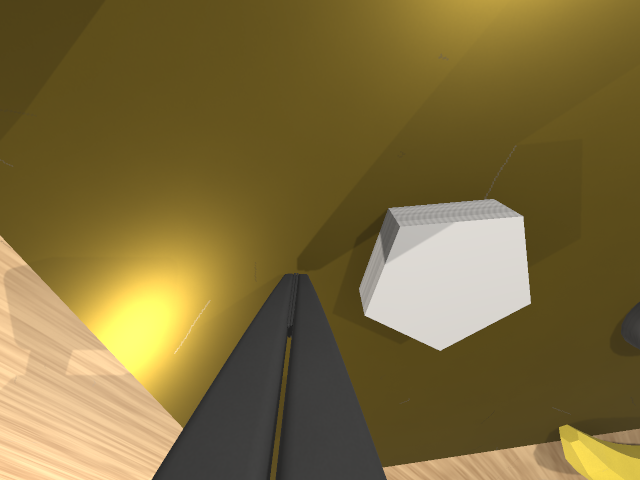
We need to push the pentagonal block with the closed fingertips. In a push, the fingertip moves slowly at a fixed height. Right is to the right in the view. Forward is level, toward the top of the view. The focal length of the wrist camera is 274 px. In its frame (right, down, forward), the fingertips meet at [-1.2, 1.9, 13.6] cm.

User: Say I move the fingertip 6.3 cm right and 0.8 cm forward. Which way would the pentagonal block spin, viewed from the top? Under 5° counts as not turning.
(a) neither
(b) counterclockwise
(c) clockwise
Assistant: a

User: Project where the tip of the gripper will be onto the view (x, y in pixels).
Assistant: [427, 264]

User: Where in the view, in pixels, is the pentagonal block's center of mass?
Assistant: [441, 275]
